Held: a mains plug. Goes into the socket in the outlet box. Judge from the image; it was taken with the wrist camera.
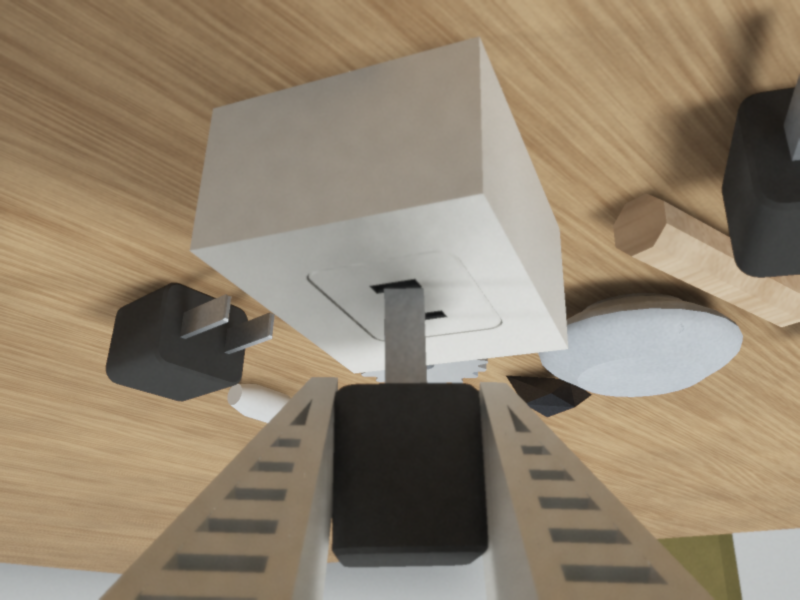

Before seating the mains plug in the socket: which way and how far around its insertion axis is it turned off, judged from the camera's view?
clockwise 23°
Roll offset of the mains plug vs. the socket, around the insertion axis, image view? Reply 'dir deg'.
cw 23
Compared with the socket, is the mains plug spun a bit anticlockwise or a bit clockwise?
clockwise
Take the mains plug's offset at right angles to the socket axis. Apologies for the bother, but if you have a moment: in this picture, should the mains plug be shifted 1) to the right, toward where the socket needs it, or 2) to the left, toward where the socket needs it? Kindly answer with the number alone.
1
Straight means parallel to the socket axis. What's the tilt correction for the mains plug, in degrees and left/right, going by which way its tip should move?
3° right
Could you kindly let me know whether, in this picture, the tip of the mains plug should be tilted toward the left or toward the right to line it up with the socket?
The tip should be tilted toward the right.
